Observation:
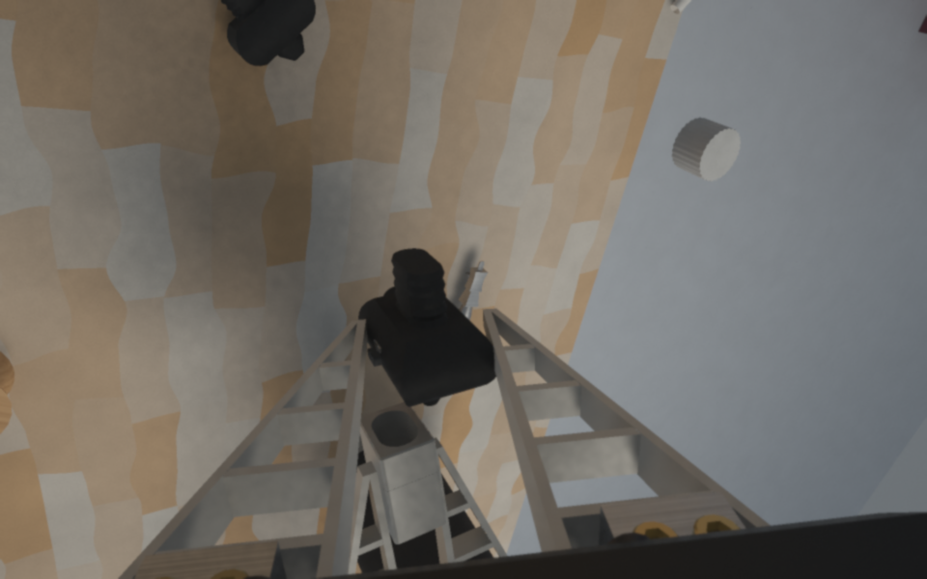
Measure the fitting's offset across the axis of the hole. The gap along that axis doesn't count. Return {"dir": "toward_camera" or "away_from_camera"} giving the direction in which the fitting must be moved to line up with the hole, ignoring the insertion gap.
{"dir": "toward_camera"}
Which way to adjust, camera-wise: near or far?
Near.
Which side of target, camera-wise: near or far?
Far.
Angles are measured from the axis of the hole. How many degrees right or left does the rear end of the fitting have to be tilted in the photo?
2° left.
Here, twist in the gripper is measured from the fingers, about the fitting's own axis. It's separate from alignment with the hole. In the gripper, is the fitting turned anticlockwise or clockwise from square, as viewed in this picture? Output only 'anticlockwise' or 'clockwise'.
anticlockwise
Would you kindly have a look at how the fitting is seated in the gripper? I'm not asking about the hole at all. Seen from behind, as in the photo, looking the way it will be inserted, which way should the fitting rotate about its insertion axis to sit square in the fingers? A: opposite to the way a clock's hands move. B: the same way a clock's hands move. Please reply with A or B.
B
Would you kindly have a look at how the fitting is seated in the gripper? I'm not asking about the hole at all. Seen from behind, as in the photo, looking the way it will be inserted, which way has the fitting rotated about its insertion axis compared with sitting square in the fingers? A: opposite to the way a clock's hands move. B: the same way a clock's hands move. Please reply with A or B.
A
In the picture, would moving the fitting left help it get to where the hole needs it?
Yes
